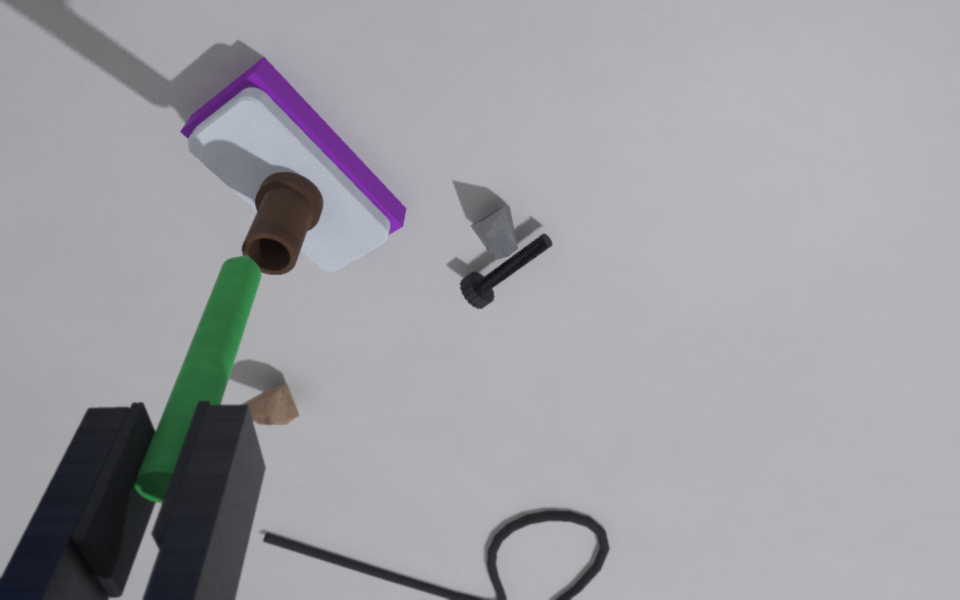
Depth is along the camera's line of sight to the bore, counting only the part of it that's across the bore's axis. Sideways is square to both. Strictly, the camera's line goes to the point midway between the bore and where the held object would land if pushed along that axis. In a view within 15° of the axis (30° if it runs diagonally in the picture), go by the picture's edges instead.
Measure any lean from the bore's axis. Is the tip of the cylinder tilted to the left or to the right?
The tip is tilted to the left.
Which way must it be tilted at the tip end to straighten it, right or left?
right
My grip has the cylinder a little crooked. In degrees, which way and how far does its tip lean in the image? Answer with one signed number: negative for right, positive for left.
2°
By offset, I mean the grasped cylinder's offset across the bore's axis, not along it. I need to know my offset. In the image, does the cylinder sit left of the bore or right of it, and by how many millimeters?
Left of it, 4.7 mm
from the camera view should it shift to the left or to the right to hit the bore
to the right
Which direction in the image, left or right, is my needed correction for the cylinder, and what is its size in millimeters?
Right, 4.7 mm
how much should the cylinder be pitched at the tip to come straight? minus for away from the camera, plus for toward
+5°
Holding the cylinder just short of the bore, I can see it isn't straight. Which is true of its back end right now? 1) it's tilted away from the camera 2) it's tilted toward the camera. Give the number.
2
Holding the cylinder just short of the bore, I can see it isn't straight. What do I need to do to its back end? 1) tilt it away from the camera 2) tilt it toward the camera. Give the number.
1
